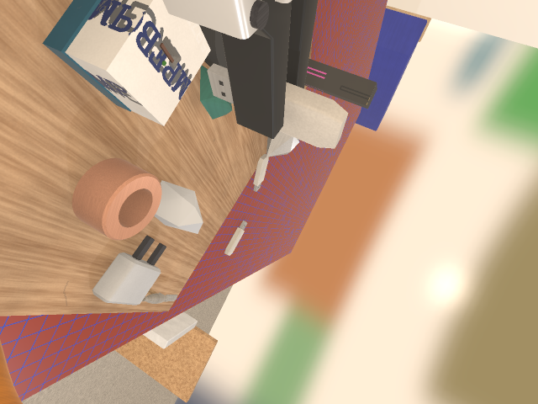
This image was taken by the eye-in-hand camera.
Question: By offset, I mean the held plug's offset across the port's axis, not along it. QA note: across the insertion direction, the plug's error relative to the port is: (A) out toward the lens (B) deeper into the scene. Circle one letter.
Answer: A

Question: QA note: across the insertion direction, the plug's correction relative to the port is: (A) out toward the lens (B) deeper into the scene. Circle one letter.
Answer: B

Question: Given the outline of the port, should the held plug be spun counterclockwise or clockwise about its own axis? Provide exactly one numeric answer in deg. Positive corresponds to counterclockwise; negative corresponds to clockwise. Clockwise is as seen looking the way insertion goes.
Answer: 15

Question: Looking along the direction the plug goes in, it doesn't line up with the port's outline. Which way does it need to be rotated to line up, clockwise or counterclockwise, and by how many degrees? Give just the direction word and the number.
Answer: counterclockwise 15

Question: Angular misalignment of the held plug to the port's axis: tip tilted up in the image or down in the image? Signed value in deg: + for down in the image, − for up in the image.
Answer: 0

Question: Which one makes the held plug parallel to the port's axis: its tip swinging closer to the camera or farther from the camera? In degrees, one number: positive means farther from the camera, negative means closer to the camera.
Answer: 0

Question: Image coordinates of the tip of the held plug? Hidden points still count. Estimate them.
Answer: [213, 79]

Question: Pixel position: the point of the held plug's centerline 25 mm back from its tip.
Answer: [270, 102]

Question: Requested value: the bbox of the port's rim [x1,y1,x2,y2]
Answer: [159, 35, 180, 67]

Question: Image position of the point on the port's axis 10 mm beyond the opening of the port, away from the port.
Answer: [190, 60]

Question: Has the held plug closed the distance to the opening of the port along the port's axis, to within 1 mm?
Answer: no

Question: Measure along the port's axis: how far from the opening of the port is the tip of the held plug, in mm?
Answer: 22.7 mm

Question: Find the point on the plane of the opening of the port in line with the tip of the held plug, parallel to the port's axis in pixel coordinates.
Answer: [166, 61]
